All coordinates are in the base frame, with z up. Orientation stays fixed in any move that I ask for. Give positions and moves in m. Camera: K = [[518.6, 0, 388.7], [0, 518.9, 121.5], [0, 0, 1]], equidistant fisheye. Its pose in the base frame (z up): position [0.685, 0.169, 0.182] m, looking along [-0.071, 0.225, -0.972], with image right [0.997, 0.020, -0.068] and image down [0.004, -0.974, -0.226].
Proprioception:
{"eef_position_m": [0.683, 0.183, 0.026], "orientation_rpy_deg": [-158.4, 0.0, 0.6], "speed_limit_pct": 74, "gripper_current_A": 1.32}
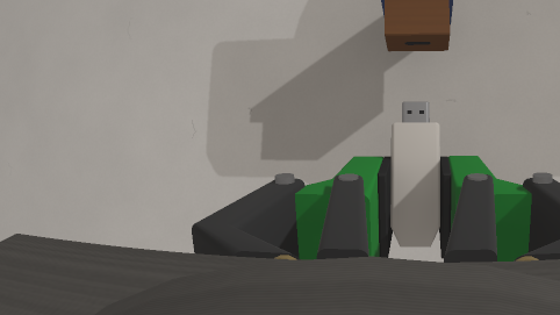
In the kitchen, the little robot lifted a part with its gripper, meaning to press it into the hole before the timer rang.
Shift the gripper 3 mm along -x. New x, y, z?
[0.680, 0.183, 0.026]

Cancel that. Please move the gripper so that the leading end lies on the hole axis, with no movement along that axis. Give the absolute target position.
[0.684, 0.183, 0.018]
